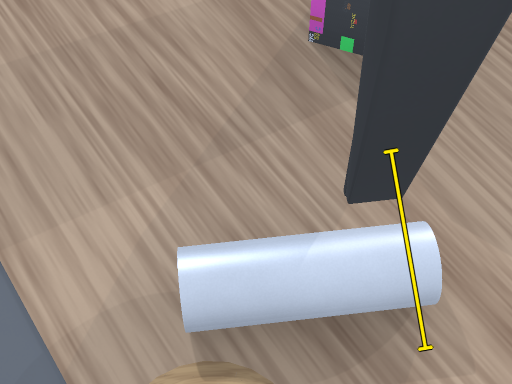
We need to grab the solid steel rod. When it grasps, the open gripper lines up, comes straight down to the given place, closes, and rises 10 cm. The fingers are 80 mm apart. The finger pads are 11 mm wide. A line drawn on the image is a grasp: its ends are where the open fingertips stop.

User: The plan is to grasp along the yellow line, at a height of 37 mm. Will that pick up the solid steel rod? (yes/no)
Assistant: no
